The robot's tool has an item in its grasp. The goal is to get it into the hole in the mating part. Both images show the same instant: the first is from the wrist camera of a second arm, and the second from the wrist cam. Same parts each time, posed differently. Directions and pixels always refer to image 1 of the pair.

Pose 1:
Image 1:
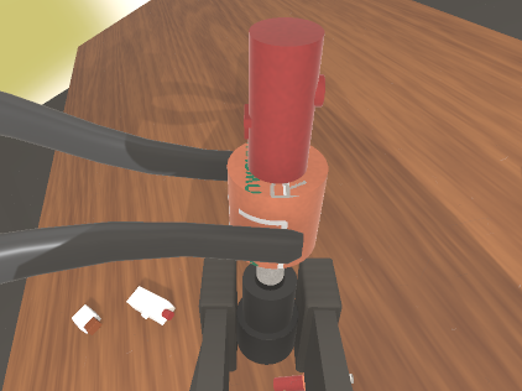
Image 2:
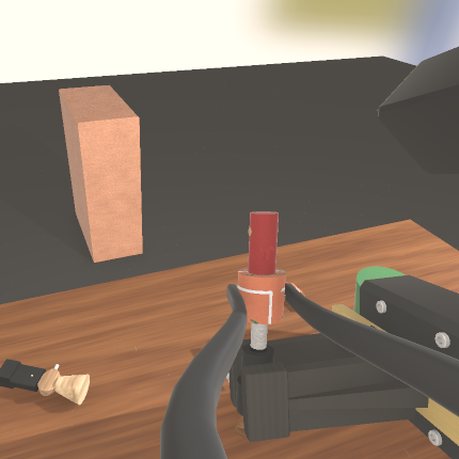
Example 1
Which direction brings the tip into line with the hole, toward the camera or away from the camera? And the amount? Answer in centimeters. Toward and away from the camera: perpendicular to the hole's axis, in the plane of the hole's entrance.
0.00 cm
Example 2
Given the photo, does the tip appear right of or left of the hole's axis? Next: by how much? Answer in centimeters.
0.00 cm
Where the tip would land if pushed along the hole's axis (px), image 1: (269, 278)

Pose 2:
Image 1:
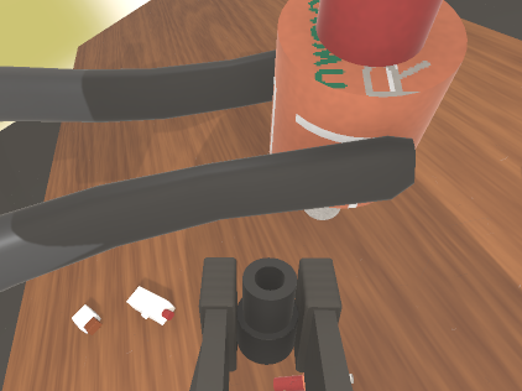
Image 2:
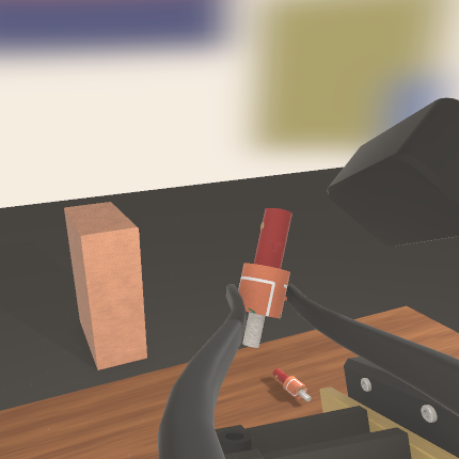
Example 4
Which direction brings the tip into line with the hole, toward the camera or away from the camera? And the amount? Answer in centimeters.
Away, 0.78 cm
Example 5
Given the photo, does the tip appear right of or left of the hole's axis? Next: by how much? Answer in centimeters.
Right, 0.71 cm
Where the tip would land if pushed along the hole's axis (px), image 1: (301, 314)

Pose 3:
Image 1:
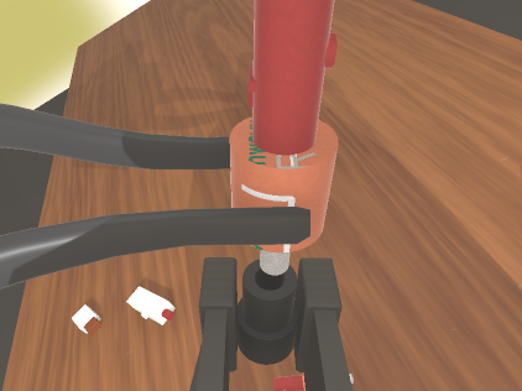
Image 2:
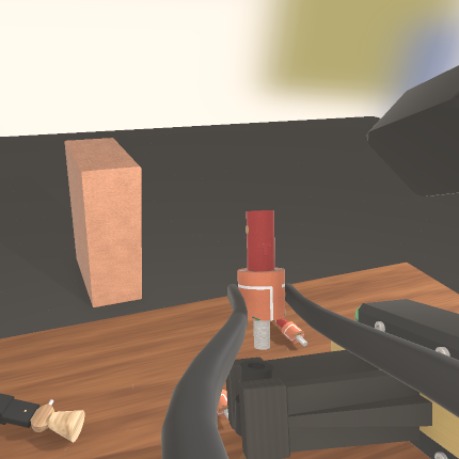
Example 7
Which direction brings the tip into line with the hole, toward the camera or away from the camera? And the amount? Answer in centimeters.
Away, 0.19 cm
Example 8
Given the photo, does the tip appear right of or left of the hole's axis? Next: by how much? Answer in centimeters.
Right, 0.07 cm
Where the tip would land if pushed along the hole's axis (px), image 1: (272, 285)

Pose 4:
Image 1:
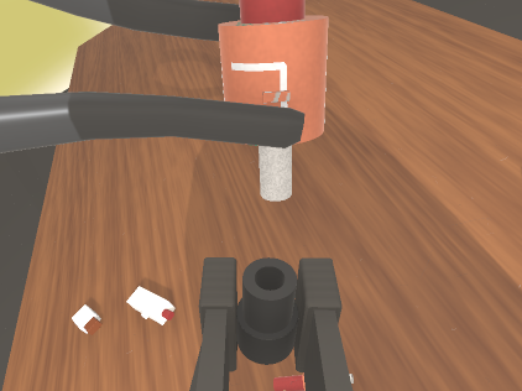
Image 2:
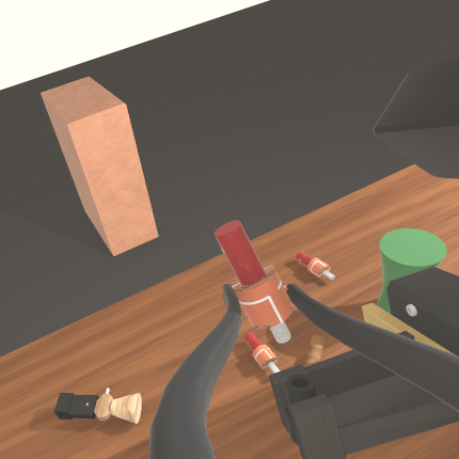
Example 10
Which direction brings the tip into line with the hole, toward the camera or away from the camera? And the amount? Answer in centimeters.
Toward, 0.33 cm
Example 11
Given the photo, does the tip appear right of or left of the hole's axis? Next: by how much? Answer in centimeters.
Right, 0.01 cm
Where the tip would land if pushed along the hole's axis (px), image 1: (271, 265)

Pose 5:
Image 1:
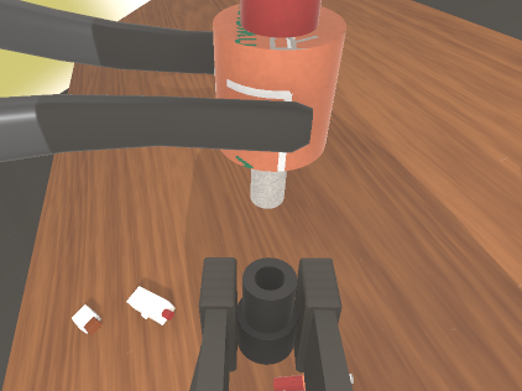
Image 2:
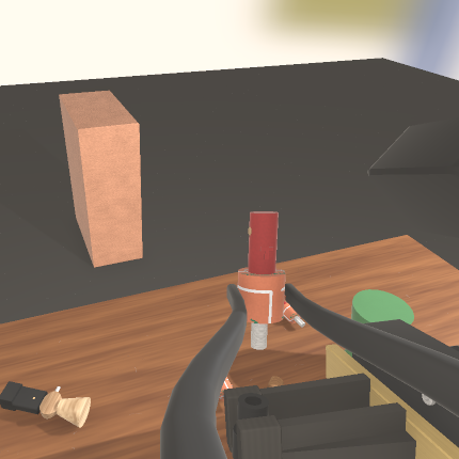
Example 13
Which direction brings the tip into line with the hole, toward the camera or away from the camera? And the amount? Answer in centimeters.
Away, 0.07 cm
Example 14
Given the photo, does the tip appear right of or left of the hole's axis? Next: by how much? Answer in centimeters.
Left, 0.14 cm
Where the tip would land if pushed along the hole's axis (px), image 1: (262, 280)
